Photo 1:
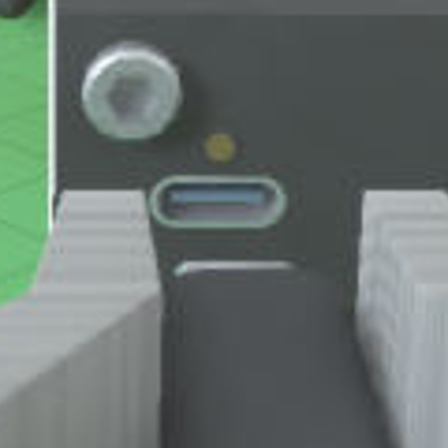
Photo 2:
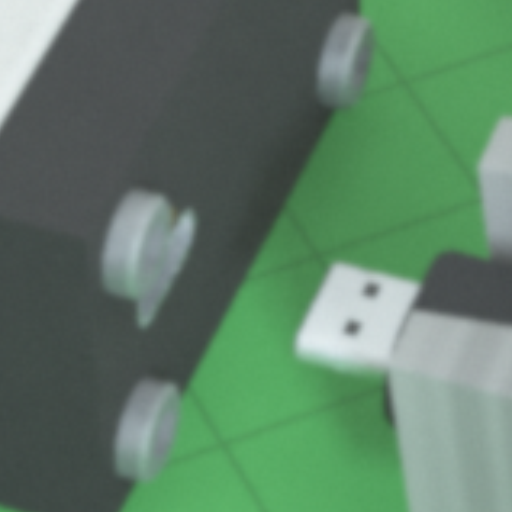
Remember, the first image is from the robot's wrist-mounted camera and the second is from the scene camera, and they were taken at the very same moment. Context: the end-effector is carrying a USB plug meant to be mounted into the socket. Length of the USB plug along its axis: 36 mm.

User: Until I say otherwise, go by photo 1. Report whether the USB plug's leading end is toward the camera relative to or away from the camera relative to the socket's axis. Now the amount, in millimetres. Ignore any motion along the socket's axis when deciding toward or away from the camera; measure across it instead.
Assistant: away, 1.0 mm
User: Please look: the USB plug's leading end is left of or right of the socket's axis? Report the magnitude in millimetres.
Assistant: right, 0.4 mm
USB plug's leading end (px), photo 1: [235, 275]
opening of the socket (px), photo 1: [217, 201]
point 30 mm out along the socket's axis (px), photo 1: [249, 407]
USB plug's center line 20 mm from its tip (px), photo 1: [263, 425]
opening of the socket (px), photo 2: [166, 267]
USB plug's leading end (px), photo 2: [314, 309]
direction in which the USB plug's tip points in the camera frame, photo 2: [-0.95, -0.25, 0.20]
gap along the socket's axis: 10.3 mm
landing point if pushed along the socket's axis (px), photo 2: [170, 270]
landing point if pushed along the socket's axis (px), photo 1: [225, 213]
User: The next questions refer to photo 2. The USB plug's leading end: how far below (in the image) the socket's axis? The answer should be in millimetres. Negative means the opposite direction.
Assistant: +0.2
